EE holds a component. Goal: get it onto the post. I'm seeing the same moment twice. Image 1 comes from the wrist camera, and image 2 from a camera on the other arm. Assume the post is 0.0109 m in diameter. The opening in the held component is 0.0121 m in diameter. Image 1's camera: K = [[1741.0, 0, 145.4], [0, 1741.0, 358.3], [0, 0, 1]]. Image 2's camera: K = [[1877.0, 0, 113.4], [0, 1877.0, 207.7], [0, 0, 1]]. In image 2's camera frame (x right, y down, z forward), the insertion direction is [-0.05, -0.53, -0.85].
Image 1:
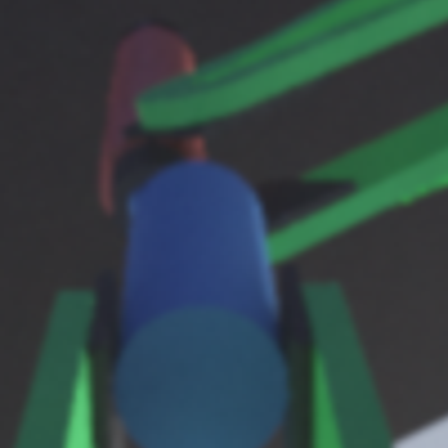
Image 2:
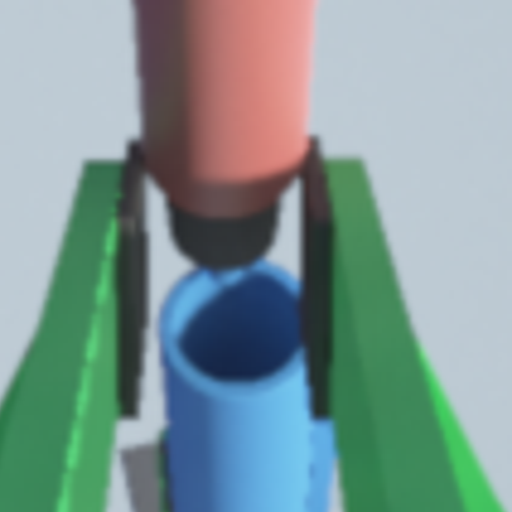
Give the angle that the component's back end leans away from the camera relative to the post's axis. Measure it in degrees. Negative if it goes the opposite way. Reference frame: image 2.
+1
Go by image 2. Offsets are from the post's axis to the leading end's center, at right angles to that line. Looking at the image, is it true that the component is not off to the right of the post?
No
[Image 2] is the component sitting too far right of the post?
yes
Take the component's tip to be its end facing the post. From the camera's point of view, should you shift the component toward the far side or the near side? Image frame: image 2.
The far side
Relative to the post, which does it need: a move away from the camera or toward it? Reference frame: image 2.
away
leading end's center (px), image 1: (196, 224)
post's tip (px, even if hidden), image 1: (152, 221)
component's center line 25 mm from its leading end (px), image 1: (198, 287)
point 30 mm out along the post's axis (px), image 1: (151, 293)
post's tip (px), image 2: (223, 268)
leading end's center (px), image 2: (238, 325)
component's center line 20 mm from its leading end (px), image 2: (239, 416)
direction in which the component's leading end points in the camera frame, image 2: [-0.06, -0.51, -0.86]
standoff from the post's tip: 1.7 mm
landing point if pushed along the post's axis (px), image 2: (238, 315)
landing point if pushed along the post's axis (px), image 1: (196, 221)
